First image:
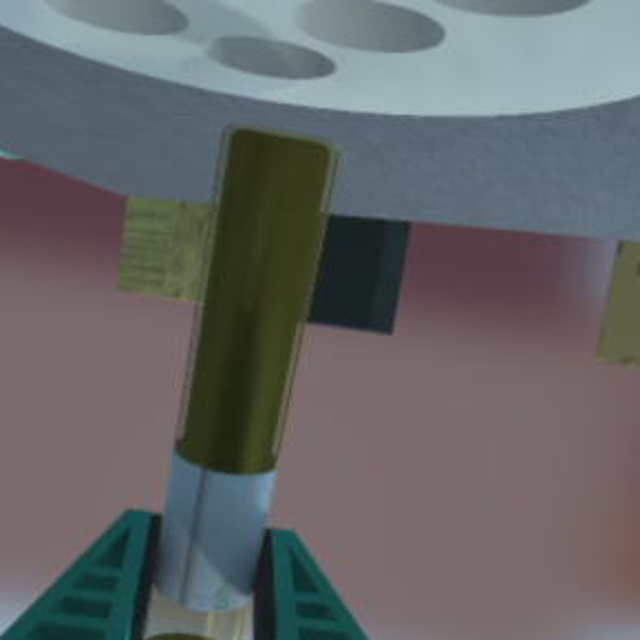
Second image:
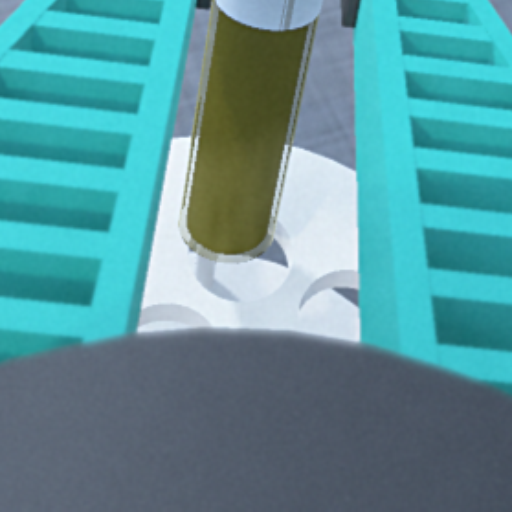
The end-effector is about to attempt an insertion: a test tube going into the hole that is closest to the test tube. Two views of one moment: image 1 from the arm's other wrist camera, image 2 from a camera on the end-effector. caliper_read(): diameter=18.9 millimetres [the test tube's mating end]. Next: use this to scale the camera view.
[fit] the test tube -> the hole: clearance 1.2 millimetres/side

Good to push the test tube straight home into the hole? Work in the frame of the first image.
Not yet. Swing the test tube's tail end 15° toward the camera, pivoting on its tip. Shift the test tube 3.8 mm left and 1.7 mm away from the camera. Then guide it straight in.
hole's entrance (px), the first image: (268, 59)
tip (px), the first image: (283, 132)
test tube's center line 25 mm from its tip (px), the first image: (254, 290)
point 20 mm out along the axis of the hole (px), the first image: (250, 191)
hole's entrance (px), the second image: (240, 251)
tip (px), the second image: (226, 229)
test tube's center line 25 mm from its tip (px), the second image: (243, 129)
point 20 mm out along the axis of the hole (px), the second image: (250, 197)
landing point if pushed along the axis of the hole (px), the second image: (221, 258)
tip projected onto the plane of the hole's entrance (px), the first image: (293, 59)
